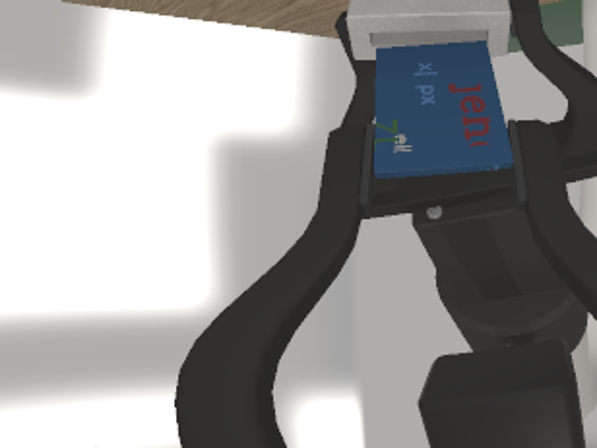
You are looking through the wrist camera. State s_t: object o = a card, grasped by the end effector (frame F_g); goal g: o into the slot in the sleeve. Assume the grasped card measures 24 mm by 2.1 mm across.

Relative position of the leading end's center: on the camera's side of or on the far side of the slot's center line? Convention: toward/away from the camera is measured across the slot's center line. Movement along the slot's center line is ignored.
Far side
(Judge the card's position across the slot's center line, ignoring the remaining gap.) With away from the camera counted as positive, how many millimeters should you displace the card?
-1.9 mm
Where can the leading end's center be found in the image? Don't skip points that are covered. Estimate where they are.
(431, 47)
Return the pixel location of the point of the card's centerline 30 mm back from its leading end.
(443, 161)
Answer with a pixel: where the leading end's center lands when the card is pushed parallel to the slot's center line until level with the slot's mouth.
(431, 44)
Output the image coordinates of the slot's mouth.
(429, 37)
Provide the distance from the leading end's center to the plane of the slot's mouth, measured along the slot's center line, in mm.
0.9 mm
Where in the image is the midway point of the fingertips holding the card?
(441, 128)
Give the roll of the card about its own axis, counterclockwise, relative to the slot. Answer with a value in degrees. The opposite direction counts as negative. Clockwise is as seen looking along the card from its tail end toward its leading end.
0
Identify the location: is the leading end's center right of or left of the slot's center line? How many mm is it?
Right, 0.5 mm
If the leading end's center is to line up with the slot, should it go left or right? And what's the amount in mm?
Left, 0.5 mm
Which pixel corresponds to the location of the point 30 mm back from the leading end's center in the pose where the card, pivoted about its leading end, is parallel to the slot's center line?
(432, 163)
